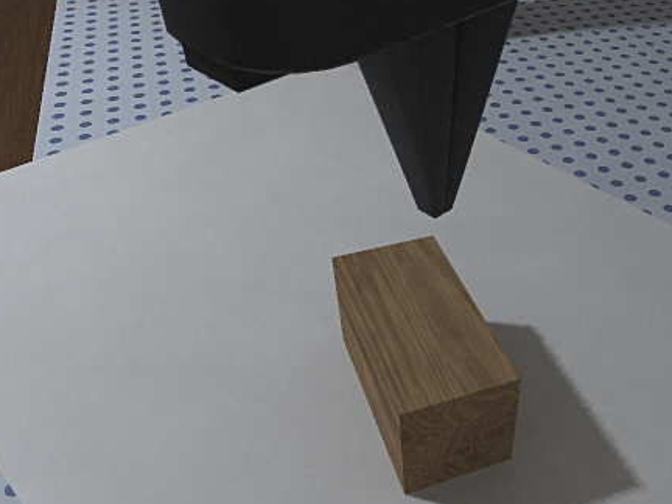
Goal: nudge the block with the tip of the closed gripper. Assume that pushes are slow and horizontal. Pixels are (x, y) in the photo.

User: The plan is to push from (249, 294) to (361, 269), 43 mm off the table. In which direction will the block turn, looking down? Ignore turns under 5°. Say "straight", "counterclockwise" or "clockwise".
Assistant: clockwise
